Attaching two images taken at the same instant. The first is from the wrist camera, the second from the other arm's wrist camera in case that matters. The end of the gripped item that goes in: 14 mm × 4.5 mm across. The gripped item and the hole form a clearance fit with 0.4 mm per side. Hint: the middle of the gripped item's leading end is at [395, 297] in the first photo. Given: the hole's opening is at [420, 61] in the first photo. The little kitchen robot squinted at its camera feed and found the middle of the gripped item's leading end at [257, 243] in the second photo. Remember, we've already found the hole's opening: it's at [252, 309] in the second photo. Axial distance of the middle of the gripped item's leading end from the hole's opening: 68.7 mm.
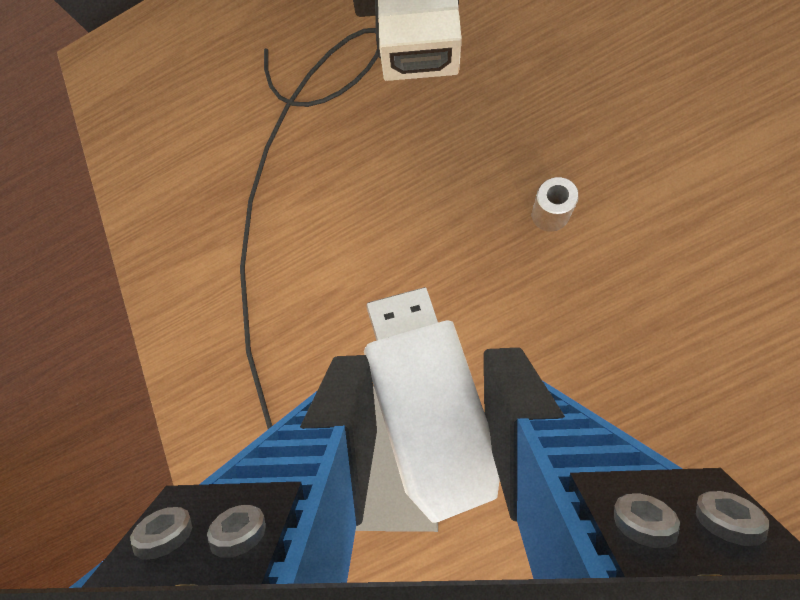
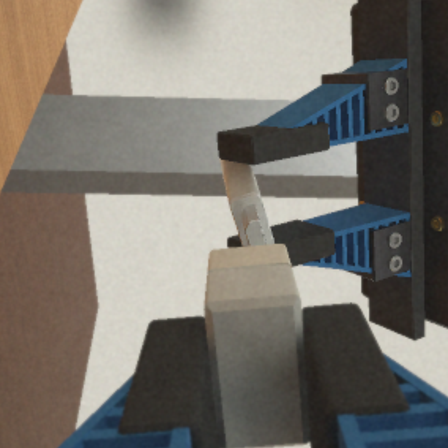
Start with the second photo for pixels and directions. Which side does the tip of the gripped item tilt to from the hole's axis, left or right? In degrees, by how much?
4° right

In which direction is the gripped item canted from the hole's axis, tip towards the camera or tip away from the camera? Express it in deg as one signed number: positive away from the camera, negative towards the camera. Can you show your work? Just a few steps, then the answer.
Tip at [257, 243]
30 mm back along its center line: [244, 192]
If it were straight, that would be at [253, 215]
The difference has a component of 24.7 px towards the camera
At about 3.16 px/mm, that's 24.7 / 3.16 = 7.8 mm
Its back end leans asin(7.8 / 30) = 15° that way, so its tip points away from the camera
=> 15

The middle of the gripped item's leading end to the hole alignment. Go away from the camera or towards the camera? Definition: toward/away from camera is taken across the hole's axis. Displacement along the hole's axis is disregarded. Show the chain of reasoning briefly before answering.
The second photo: tip at [257, 243], hole at [252, 309]
The first photo: tip at [395, 297], hole at [420, 61]
Let g be the gap along the axis, d the offset away from the second photo's camera, and s the offset to the right in the second photo
s ≈ 2.5 mm
In the second photo it looks 17.4 mm out along the axis: 0.38 g - 0.92 d + 0.03 s = 17.4
In the first photo it looks 46.1 mm out along the axis: 0.7 g - 0.04 d - 0.71 s = 46.1
Solving: g = 68.9 mm, d = 9.6 mm
=> Towards

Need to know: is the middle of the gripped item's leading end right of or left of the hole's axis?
Right

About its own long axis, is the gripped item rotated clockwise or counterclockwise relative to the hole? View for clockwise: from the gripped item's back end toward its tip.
Clockwise
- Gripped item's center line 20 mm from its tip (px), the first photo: [422, 382]
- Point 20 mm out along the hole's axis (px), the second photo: [249, 270]
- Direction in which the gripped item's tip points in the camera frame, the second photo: [0.09, 0.51, -0.86]
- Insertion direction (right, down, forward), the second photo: [-0.01, 0.28, -0.96]
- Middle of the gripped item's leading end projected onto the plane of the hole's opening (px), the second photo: [273, 359]
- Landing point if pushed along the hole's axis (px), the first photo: [386, 56]

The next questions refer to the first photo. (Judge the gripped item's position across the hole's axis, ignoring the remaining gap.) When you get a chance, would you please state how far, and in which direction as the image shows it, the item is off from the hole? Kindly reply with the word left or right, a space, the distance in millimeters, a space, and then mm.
left 9.4 mm
